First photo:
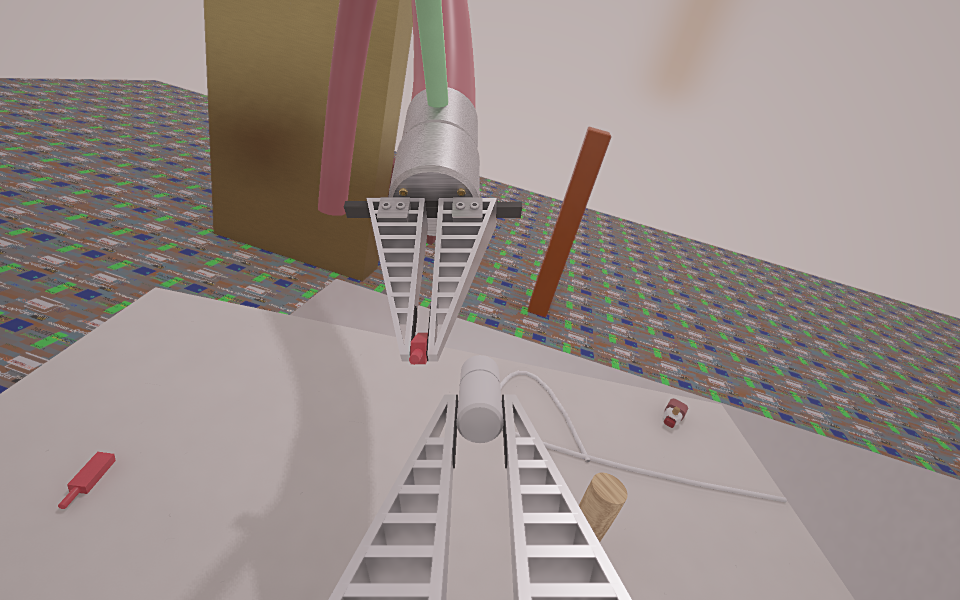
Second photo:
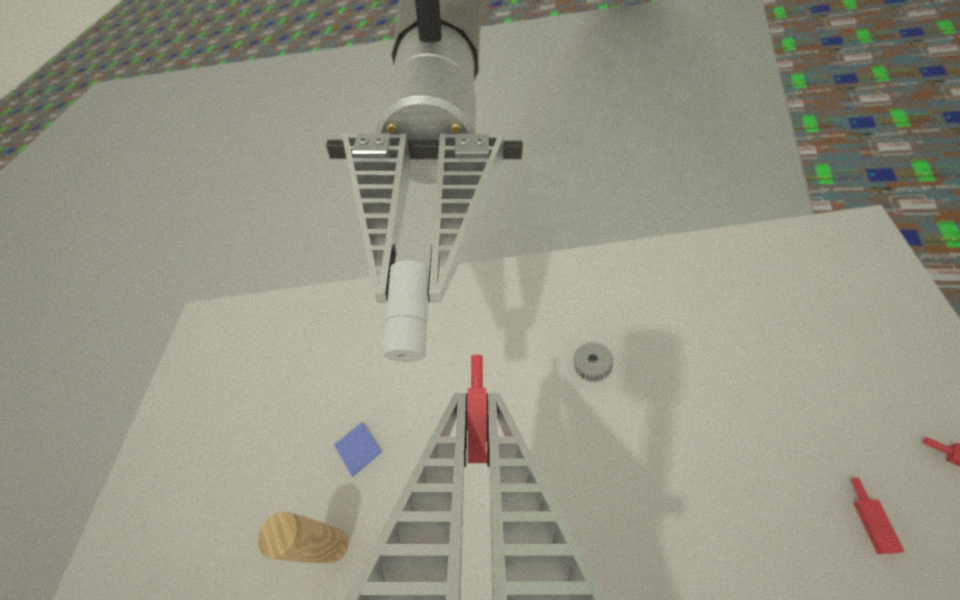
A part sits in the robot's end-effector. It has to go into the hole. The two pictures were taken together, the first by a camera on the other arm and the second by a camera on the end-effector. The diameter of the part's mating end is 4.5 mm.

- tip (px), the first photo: [414, 359]
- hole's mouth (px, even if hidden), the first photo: [479, 372]
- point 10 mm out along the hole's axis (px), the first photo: [479, 361]
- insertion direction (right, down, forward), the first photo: [0.00, 0.32, -0.95]
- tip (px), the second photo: [476, 355]
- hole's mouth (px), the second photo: [404, 356]
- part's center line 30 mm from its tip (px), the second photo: [476, 438]
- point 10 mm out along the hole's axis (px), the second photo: [402, 381]
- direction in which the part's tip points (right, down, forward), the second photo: [0.00, -0.98, 0.20]
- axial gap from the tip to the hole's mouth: 0.0012 m
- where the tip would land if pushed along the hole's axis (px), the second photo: [476, 352]
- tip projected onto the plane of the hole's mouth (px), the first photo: [413, 361]

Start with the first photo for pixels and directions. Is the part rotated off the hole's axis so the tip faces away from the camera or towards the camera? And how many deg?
towards, 13°

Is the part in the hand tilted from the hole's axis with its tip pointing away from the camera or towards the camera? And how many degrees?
towards, 13°

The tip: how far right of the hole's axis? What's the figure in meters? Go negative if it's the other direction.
-0.0286

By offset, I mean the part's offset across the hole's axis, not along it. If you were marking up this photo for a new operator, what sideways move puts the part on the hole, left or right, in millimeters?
Right, 28.6 mm
